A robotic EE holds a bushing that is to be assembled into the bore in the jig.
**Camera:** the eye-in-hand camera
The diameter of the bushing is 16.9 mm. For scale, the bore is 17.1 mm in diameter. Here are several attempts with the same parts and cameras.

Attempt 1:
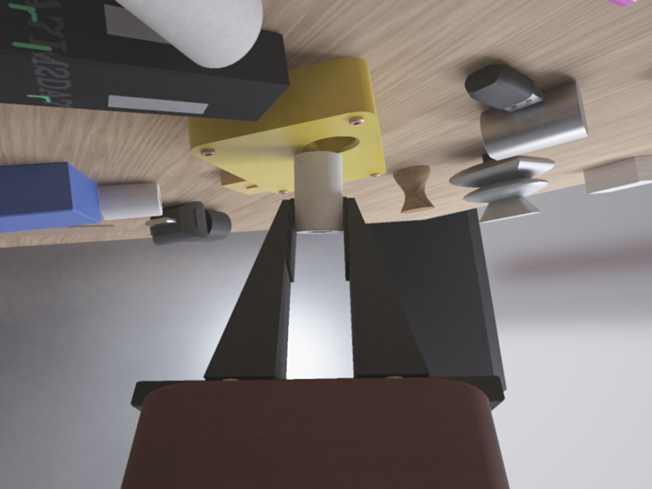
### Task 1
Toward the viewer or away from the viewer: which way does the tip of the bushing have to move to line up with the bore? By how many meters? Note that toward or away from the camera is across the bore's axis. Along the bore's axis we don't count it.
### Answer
0.0051 m toward
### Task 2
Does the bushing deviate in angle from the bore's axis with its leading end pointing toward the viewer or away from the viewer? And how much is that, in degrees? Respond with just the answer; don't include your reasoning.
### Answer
1° toward
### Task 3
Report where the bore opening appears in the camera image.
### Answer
[331, 146]

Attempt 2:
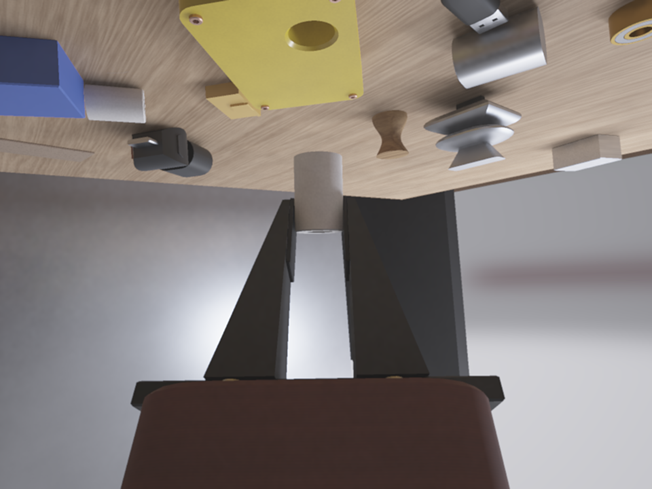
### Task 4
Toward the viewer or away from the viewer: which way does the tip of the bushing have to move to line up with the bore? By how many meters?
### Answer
0.0035 m away
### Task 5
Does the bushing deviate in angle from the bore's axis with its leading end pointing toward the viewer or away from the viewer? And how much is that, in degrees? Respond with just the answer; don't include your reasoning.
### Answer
0°
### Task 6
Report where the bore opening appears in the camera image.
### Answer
[311, 36]

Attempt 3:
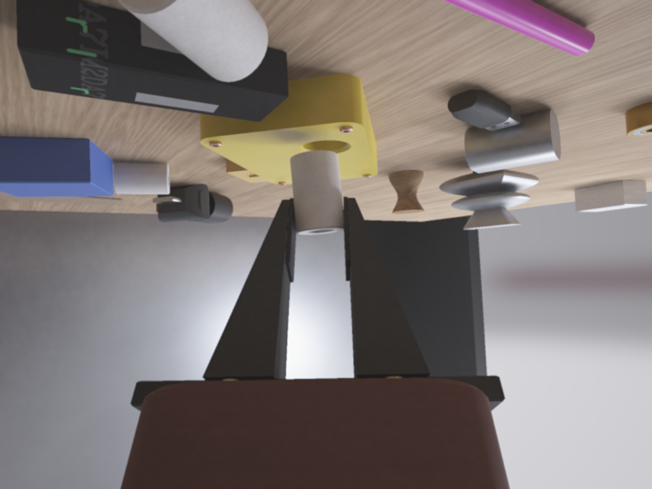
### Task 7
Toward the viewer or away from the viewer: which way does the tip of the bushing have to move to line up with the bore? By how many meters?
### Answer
0.0103 m away
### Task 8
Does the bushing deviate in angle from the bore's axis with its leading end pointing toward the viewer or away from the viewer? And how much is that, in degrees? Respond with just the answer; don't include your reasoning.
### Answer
2° away
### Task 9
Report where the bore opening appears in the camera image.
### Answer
[325, 148]

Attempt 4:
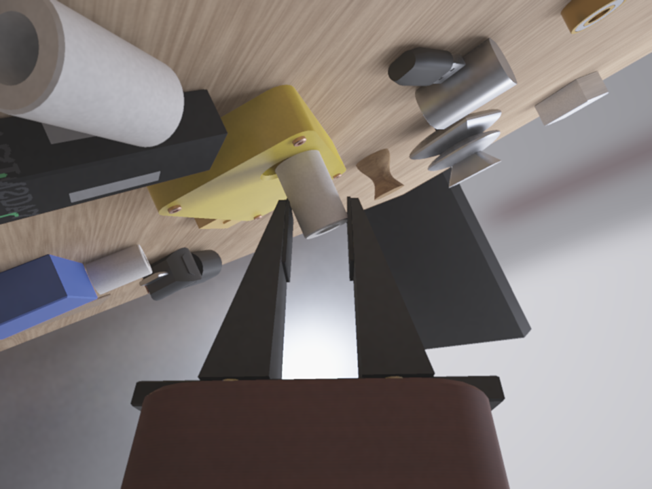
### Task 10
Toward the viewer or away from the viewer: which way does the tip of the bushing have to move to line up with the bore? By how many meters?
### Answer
0.0012 m away
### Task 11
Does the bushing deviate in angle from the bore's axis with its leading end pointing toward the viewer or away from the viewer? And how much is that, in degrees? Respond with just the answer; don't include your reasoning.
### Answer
2° away
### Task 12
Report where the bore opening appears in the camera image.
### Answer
[285, 167]

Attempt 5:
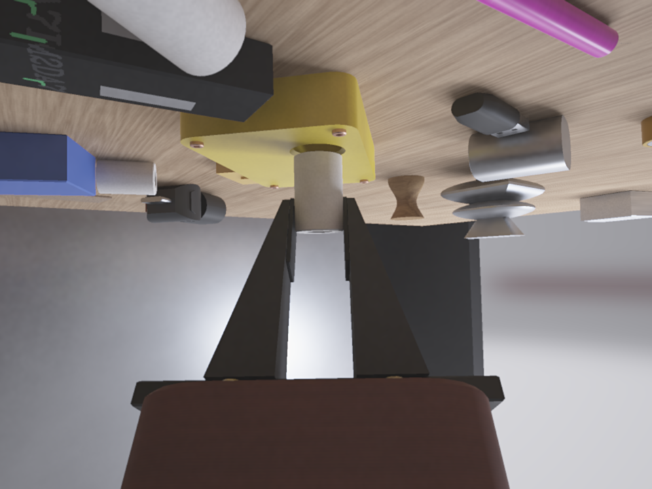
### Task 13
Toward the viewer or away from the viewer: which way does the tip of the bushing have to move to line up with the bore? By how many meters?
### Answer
0.0000 m
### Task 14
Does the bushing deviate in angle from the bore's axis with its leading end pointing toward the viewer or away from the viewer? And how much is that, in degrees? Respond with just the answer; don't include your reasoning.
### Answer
0°
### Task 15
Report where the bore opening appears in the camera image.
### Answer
[317, 151]

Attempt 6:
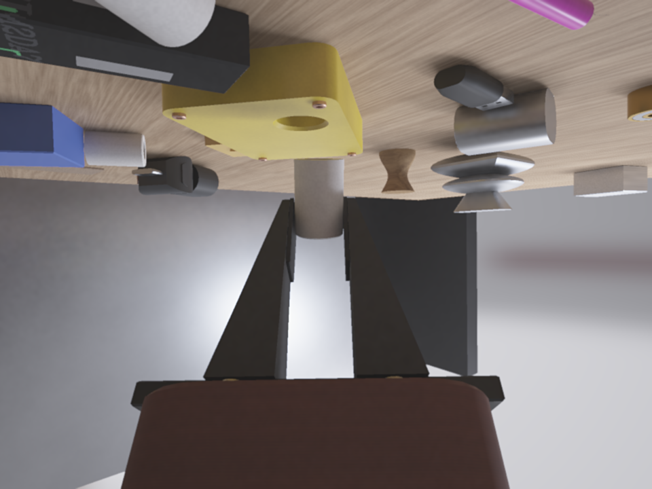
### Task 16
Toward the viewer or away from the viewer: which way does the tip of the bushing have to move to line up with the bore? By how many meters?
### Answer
0.0062 m away
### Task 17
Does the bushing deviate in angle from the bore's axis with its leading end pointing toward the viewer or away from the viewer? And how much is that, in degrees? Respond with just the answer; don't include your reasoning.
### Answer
13° toward
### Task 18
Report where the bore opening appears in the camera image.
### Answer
[300, 123]

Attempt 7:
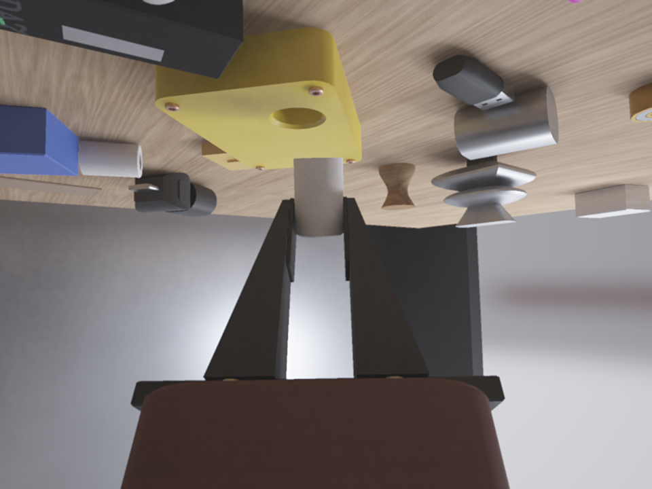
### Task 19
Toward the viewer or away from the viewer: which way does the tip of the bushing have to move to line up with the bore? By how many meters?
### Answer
0.0007 m away
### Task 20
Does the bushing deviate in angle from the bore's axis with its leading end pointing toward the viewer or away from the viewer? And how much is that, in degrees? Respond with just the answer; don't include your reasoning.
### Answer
14° toward
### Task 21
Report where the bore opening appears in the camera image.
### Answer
[297, 119]

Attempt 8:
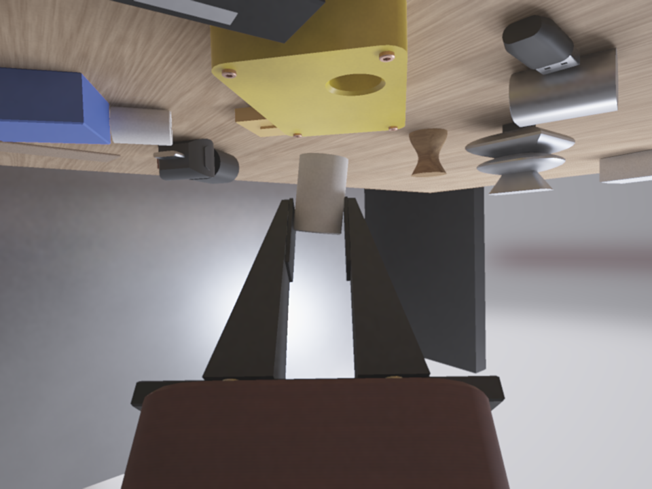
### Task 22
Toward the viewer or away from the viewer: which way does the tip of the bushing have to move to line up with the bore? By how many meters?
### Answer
0.0068 m toward
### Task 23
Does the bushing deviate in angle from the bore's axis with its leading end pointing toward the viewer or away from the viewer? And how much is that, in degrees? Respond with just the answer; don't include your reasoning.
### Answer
1° toward
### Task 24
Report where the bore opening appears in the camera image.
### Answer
[355, 85]
